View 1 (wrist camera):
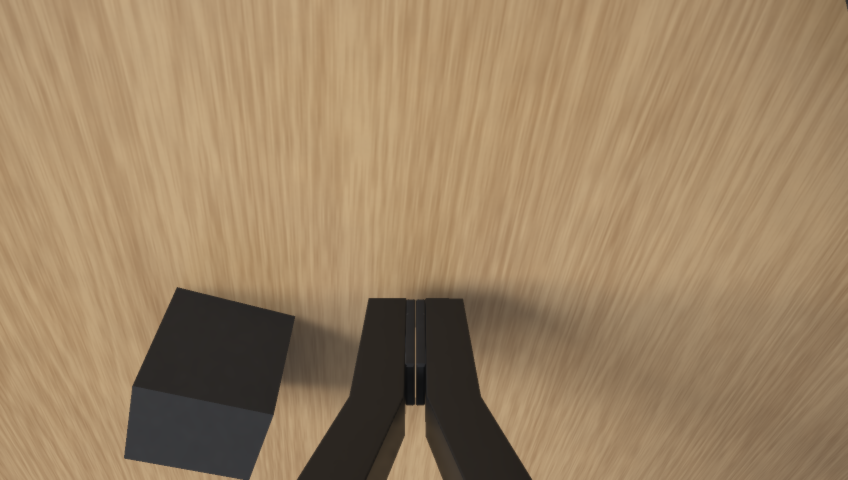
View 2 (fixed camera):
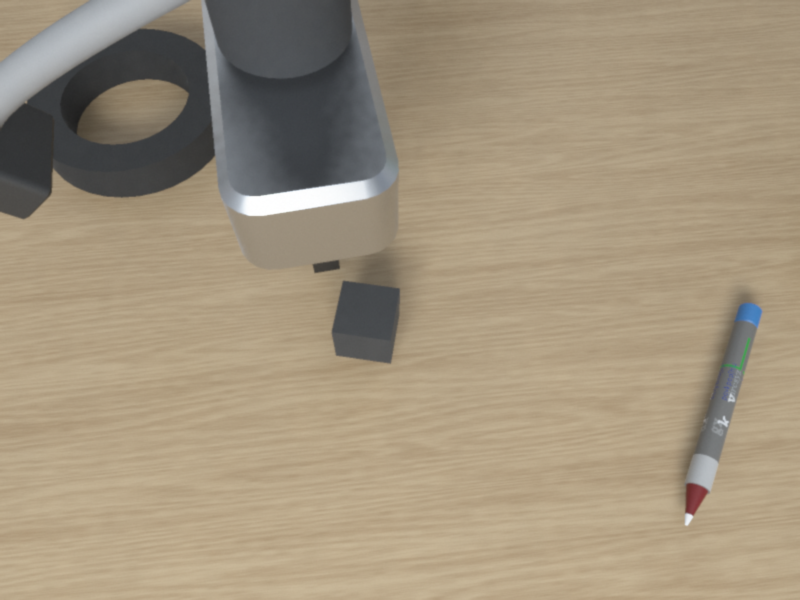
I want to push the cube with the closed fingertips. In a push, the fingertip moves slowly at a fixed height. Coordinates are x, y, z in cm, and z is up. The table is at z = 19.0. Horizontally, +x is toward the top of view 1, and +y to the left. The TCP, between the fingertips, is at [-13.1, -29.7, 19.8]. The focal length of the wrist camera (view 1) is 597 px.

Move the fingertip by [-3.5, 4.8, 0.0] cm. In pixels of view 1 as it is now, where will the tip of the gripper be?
[243, 408]

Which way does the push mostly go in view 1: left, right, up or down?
left

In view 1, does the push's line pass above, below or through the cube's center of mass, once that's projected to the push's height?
Below it

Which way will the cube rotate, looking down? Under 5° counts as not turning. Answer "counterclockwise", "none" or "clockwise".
clockwise
